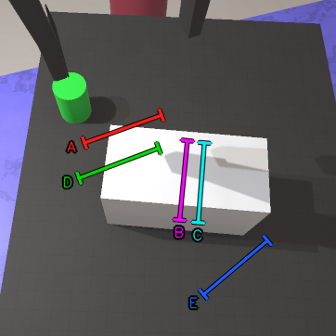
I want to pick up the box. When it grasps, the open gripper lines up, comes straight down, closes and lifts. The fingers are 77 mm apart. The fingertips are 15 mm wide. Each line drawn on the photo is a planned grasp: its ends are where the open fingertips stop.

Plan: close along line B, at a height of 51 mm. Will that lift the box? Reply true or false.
true
